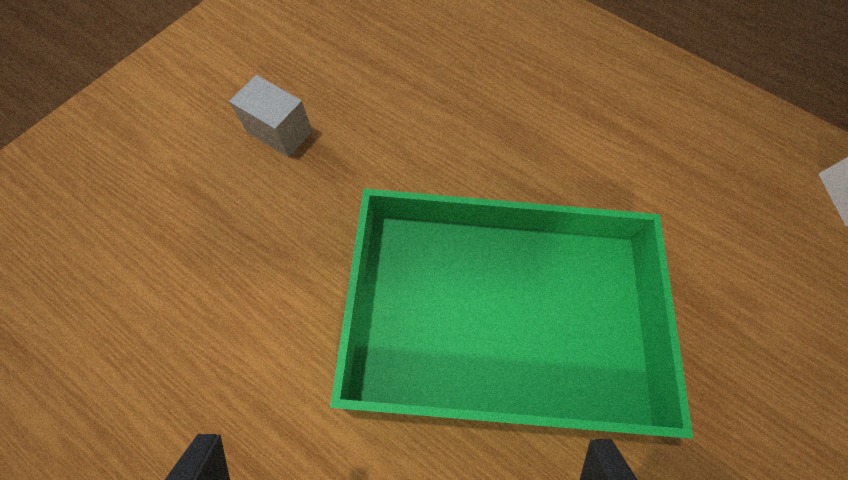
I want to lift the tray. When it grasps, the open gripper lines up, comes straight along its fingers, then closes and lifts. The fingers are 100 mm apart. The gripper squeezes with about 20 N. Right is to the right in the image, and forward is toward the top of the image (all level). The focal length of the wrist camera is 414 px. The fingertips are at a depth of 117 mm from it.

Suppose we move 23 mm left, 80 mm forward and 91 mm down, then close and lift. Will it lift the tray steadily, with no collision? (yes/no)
yes

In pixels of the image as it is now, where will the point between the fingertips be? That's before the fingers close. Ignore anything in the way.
(368, 280)

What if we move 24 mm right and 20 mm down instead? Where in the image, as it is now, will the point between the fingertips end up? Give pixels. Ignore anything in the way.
(480, 456)

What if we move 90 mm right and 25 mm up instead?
(793, 477)

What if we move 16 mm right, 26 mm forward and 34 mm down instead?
(451, 375)

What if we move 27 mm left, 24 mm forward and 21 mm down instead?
(330, 378)

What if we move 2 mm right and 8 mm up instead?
(414, 469)
